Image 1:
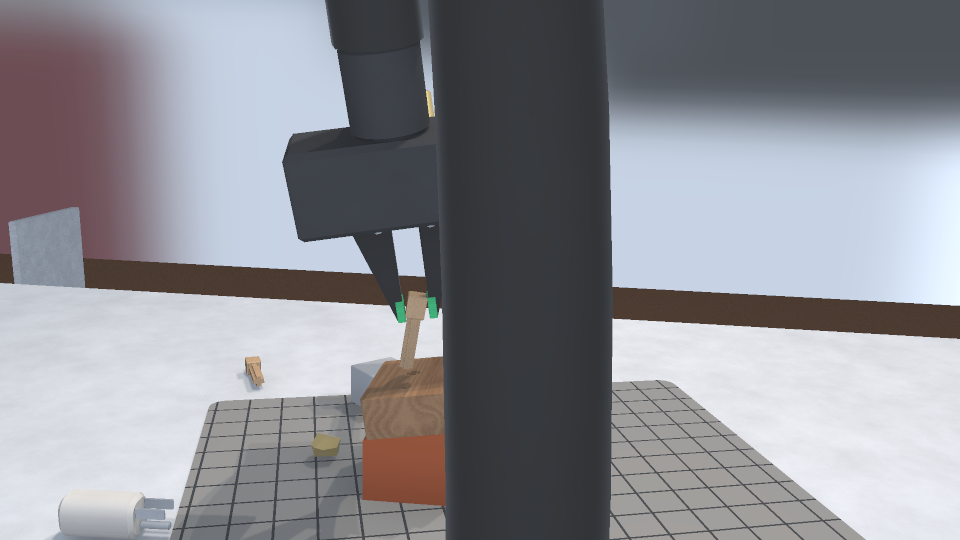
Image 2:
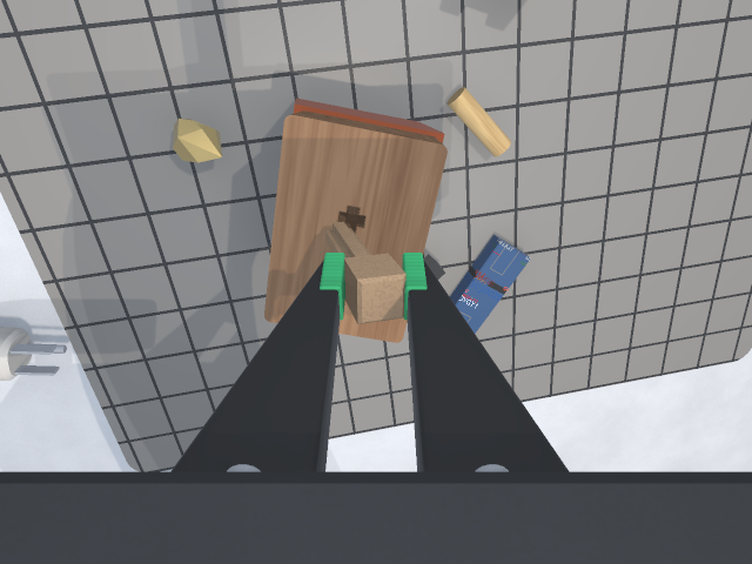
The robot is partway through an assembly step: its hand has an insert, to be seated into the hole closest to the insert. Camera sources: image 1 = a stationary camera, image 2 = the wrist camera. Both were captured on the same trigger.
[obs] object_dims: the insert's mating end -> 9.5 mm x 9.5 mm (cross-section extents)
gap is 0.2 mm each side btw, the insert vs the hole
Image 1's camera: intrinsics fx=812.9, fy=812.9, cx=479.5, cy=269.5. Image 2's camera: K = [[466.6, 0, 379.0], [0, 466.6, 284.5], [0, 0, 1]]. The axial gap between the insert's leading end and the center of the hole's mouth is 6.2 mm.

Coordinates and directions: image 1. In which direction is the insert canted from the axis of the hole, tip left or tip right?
left
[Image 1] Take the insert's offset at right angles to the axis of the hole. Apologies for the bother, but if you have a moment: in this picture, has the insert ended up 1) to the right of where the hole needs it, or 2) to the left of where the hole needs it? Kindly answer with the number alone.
2
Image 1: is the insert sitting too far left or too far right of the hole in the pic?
too far left
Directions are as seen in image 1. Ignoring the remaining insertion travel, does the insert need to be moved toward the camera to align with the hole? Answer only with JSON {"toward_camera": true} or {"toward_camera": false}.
{"toward_camera": false}
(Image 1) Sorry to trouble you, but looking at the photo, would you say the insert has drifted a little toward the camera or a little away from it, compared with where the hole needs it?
toward
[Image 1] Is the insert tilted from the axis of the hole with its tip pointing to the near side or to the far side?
far side
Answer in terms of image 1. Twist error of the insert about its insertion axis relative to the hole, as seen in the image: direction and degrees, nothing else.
counterclockwise 11°
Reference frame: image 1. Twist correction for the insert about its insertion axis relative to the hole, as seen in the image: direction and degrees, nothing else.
clockwise 11°
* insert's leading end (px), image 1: (405, 366)
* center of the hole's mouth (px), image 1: (413, 372)
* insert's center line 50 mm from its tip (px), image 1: (417, 300)
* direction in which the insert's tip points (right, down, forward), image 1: [-0.18, 0.96, 0.21]
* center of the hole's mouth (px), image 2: (351, 220)
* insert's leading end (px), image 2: (338, 234)
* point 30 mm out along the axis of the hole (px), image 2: (346, 245)
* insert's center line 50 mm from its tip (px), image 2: (377, 293)
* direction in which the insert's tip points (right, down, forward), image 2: [-0.29, -0.41, 0.86]
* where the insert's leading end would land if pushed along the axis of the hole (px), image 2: (339, 229)
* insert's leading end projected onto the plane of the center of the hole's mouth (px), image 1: (407, 375)
